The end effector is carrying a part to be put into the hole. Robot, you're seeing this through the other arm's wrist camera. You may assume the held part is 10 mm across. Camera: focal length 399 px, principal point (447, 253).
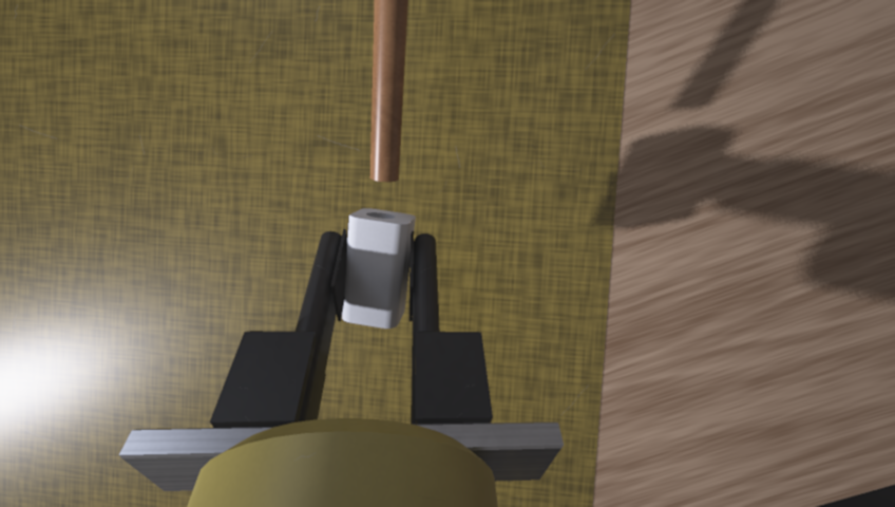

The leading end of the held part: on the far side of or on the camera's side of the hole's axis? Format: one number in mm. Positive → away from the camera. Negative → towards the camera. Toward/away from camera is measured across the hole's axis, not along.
2
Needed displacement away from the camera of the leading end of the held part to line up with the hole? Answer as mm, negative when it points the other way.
-2
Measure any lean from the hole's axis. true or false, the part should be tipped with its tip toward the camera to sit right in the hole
true
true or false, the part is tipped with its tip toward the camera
false
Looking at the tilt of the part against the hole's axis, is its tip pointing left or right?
right
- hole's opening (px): (380, 215)
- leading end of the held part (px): (384, 178)
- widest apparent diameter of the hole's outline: 29 px
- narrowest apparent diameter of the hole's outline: 5 px
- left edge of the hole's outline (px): (366, 213)
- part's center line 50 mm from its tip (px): (391, 13)
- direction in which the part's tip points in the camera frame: [-0.10, 0.91, 0.39]
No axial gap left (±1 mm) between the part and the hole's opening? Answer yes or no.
no
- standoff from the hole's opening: 13 mm
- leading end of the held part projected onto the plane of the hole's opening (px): (381, 214)
